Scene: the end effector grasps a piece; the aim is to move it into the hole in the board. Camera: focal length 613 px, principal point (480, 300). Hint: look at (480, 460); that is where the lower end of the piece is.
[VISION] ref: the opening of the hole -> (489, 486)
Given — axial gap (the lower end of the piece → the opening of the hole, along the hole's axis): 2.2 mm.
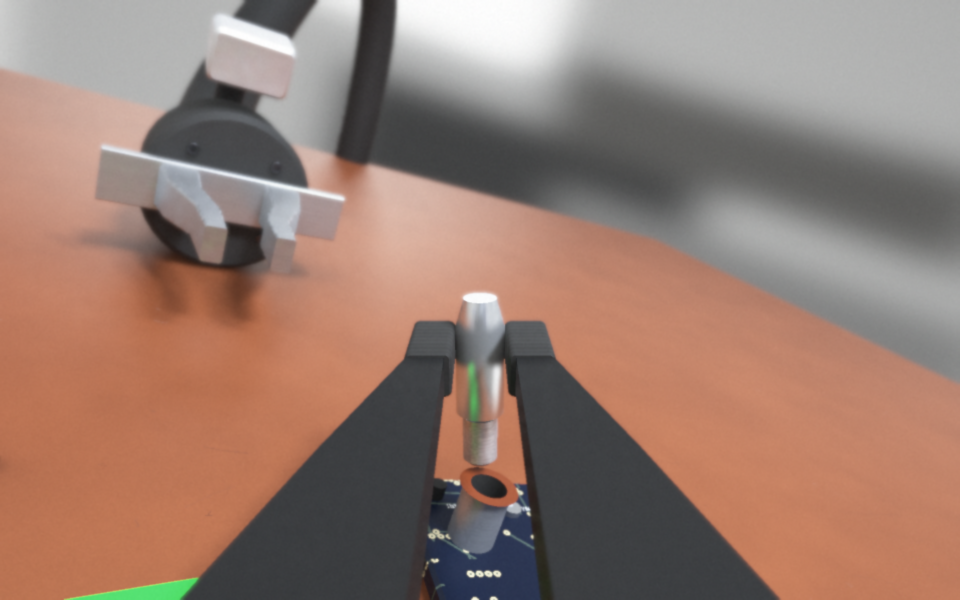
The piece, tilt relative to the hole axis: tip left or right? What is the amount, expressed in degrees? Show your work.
Tip at (480, 460)
30 mm back along its center line: (480, 349)
If it were straight, that would be at (517, 354)
The difference has a component of 37.3 px left
At about 4.18 px/mm, that's 37.3 / 4.18 = 8.9 mm
Its back end leans asin(8.9 / 30) = 17° that way, so its tip points right
Final answer: right, 17°

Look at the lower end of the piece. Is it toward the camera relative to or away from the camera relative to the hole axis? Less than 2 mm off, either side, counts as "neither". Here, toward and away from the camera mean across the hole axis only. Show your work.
Tip at (480, 460), hole at (489, 486)
Gap along the axis ≈ 2.2 mm
Pushed straight in, it lands at (477, 467)
Its miss has a component of 13.3 px away from the camera
Scale that way ≈ 2.15 px/mm
Offset = 13.3 / 2.15 = 6.2 mm
Final answer: away

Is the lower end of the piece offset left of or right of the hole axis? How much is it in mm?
left, 4.3 mm

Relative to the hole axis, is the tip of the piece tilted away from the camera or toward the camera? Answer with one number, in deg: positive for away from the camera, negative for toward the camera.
+4
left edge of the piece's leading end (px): (468, 458)
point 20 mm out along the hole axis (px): (515, 415)
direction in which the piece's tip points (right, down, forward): [0.00, 0.96, 0.29]
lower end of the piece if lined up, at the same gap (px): (491, 478)
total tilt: 18°
